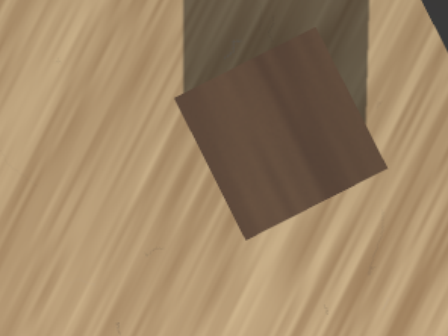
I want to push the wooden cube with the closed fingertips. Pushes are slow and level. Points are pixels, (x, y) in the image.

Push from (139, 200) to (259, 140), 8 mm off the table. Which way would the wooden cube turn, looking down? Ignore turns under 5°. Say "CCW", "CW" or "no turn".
no turn
